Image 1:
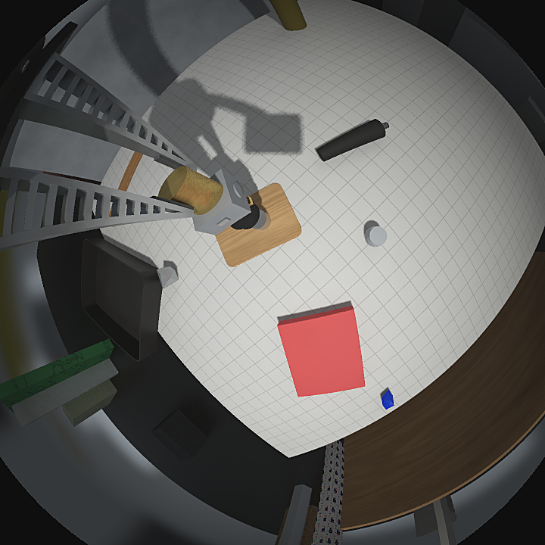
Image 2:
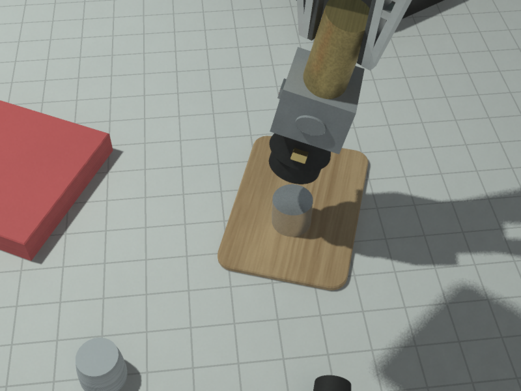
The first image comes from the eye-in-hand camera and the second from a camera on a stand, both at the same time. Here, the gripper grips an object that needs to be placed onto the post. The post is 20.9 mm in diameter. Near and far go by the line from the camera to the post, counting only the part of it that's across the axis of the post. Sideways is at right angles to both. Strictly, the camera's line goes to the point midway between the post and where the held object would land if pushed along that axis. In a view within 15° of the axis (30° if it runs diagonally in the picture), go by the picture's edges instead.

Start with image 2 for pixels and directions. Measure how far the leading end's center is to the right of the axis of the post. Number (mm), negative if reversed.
0
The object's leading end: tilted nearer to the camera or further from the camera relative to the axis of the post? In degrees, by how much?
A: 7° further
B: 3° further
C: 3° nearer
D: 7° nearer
D
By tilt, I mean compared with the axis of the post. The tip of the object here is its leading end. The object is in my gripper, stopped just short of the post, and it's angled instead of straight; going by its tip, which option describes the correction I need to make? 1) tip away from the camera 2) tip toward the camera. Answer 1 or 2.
1
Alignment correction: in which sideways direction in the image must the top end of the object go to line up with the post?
Left
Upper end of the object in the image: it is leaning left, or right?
right
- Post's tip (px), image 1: [256, 218]
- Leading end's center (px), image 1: [247, 215]
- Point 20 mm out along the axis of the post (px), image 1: [249, 215]
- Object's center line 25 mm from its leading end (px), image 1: [230, 208]
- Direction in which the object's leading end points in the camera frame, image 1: [0.46, 0.01, 0.89]
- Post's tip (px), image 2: [292, 199]
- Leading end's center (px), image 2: [294, 166]
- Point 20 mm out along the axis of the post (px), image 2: [294, 173]
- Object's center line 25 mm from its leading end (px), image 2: [308, 126]
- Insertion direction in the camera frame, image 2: [-0.01, 0.64, 0.77]
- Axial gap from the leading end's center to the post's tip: 25 mm
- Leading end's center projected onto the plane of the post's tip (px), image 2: [291, 198]
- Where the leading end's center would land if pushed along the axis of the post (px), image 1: [256, 219]
